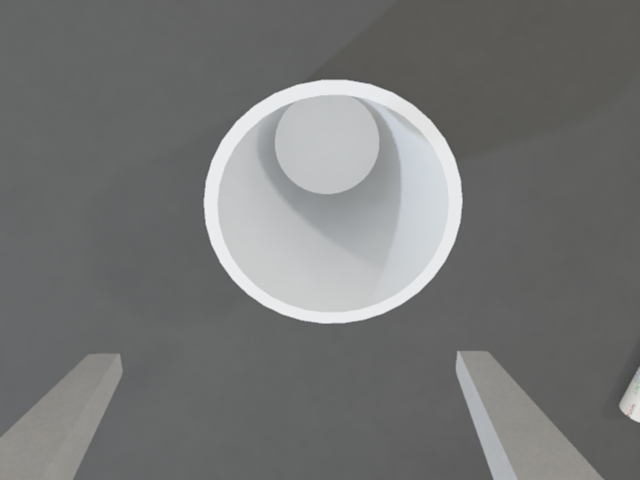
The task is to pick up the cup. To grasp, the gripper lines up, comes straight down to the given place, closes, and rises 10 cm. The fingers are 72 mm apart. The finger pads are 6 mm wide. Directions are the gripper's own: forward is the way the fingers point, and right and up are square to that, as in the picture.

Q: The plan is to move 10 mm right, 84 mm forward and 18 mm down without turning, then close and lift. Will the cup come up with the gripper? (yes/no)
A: no

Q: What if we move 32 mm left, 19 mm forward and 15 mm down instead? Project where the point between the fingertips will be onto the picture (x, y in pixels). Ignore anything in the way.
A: (167, 368)

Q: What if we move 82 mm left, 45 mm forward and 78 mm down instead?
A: (60, 477)

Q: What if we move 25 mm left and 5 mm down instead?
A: (175, 379)

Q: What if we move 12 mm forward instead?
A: (291, 330)

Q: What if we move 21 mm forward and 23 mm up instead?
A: (290, 224)

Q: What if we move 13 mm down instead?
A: (290, 409)

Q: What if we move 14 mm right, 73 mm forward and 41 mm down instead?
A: (339, 335)
